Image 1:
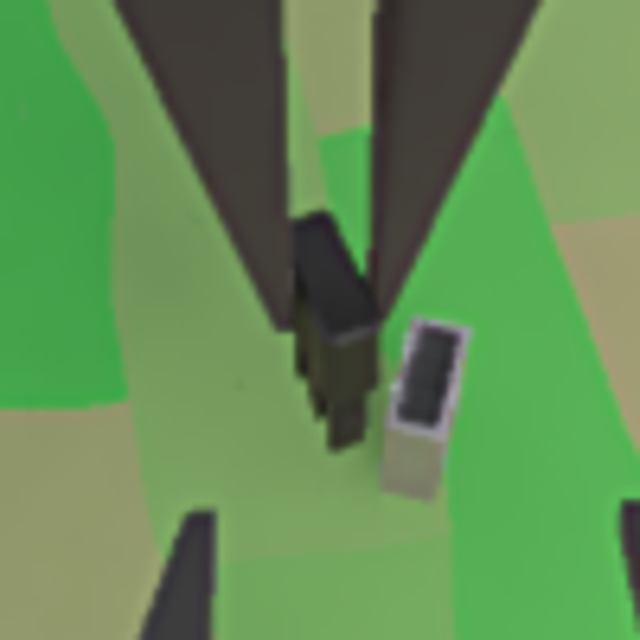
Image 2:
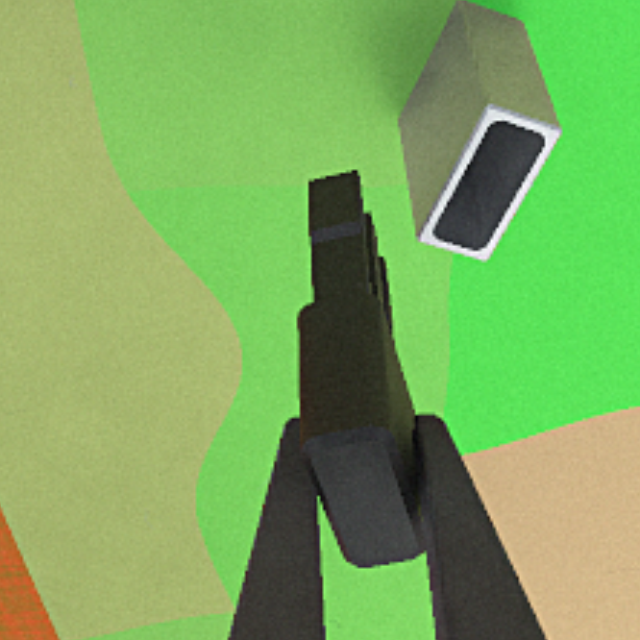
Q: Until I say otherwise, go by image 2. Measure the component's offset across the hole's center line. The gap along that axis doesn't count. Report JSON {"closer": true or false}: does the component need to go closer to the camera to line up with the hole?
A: {"closer": true}

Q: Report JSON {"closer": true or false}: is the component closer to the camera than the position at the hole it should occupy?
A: {"closer": false}

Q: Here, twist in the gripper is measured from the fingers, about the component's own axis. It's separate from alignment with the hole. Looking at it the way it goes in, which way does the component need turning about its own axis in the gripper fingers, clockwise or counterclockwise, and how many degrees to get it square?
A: 16° clockwise

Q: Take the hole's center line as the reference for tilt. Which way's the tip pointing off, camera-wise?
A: Toward the camera.

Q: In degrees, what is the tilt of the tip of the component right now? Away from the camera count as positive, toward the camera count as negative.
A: -2°

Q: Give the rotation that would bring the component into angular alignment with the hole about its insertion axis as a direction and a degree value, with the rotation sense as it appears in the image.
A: clockwise 36 deg

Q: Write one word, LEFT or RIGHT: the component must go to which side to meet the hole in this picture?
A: RIGHT

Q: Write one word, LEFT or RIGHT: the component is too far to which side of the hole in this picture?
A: LEFT
